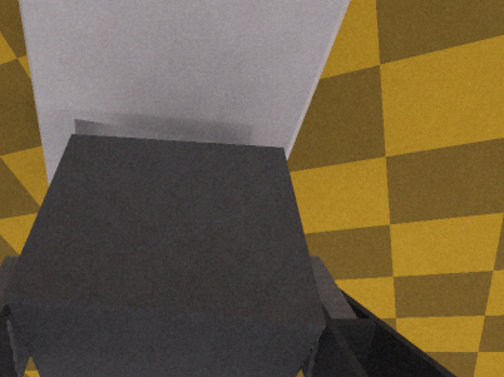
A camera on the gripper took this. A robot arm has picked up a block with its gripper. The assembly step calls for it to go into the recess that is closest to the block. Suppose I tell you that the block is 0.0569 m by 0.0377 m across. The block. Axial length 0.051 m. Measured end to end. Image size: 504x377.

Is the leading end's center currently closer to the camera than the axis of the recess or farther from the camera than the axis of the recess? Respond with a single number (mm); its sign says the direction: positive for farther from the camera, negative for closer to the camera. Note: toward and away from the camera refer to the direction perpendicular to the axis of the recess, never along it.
-15.3
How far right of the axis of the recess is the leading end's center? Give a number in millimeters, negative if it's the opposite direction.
2.9
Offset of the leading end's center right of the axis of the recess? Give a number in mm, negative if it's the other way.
2.9
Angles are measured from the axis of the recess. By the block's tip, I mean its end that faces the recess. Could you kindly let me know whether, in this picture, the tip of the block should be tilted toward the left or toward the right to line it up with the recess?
The tip should be tilted toward the right.
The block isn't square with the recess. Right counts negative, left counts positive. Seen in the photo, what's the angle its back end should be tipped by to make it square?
4°
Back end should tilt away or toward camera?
away
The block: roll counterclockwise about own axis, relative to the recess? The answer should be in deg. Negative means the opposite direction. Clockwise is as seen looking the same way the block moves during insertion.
4
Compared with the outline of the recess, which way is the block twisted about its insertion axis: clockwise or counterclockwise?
It's twisted counterclockwise.
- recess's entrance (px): [165, 183]
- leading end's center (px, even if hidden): [173, 188]
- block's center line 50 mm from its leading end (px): [158, 358]
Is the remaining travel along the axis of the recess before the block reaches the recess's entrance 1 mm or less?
no
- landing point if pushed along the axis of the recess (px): [179, 153]
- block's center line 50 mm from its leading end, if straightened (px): [140, 357]
